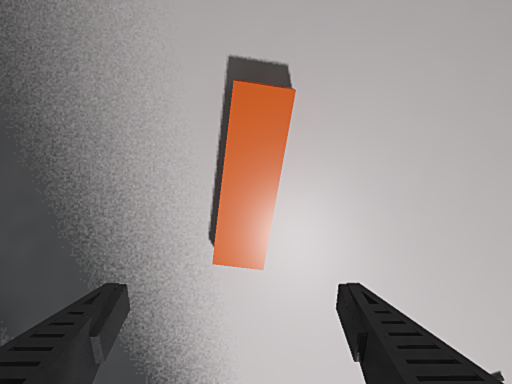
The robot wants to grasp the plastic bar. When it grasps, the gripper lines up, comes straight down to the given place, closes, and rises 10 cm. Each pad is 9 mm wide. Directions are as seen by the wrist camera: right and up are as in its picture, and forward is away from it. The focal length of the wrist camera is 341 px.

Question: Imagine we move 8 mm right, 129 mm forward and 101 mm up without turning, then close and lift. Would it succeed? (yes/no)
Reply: yes

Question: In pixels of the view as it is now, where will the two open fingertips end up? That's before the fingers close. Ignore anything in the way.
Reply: (213, 86) and (303, 87)

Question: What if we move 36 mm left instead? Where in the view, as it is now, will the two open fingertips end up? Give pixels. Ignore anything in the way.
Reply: (8, 296) and (216, 295)

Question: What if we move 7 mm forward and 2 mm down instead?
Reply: (137, 295) and (331, 295)

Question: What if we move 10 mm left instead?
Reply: (95, 296) and (303, 295)
